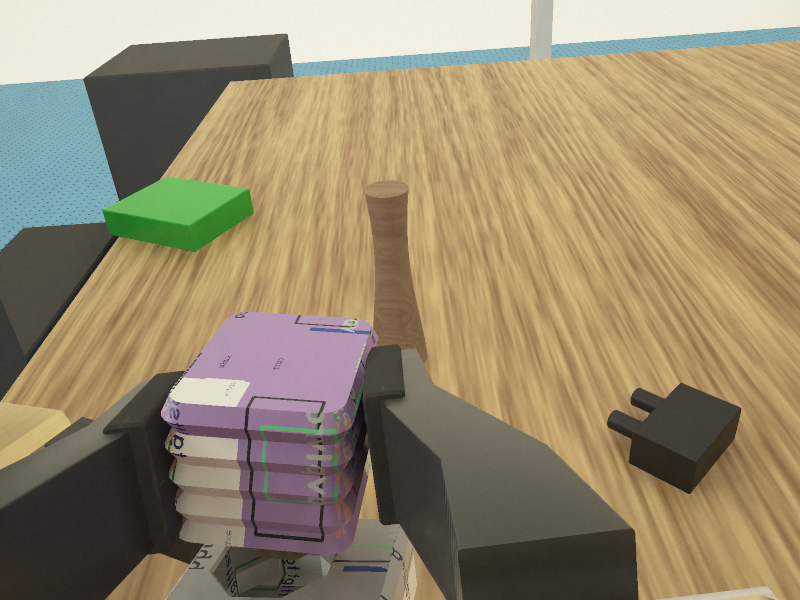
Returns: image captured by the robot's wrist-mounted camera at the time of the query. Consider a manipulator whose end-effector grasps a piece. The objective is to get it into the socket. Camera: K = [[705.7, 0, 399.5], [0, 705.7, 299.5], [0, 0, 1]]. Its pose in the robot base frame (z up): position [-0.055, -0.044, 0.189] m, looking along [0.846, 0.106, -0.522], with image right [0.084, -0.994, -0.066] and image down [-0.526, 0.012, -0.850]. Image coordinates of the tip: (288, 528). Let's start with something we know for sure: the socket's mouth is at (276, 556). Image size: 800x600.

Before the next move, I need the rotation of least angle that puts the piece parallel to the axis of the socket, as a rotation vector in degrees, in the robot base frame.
[-7, 8, 2]
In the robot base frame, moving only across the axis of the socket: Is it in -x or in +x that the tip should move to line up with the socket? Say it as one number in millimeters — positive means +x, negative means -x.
-3.5
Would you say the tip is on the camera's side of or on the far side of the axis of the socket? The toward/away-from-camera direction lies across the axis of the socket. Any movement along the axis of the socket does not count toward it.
Far side
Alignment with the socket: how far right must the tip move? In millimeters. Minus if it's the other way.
-3.3
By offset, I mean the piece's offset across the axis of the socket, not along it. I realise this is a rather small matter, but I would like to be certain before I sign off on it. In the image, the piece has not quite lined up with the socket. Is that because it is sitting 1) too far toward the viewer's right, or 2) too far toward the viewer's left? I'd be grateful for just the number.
1
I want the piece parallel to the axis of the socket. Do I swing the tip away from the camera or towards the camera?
Towards
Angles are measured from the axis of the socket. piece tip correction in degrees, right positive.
5
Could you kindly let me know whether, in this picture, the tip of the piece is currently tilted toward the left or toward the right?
The tip is tilted toward the left.
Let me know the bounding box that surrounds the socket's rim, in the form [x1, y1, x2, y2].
[215, 523, 336, 595]
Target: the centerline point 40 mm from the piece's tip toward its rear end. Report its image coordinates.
(280, 361)
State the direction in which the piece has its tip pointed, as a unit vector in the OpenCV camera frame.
[-0.02, 0.92, 0.39]
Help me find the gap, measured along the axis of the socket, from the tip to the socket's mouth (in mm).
4.3 mm
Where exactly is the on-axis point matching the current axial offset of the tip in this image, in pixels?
(273, 538)
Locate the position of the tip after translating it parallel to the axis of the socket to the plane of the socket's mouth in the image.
(291, 546)
